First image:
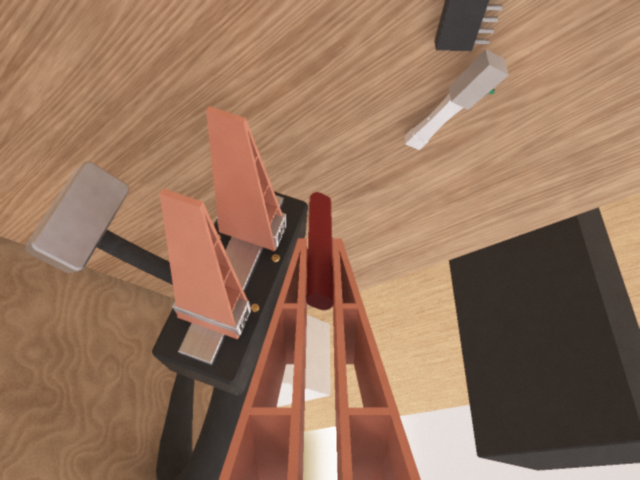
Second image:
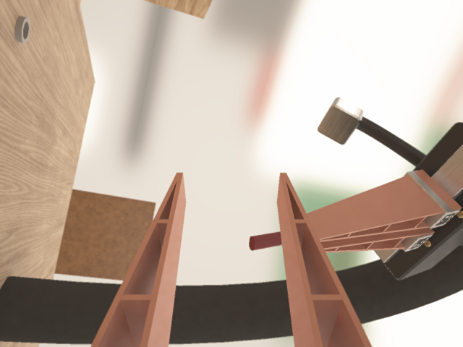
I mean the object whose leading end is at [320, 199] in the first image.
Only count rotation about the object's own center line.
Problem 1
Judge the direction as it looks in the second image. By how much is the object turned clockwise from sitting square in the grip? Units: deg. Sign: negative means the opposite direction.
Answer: -30
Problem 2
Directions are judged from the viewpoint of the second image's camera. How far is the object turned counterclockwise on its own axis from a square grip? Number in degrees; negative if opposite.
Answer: 30
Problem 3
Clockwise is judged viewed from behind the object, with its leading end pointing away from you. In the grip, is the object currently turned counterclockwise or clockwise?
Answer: clockwise
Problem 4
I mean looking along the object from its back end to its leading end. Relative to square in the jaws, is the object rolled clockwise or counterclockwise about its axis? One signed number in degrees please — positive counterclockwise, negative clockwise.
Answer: -30
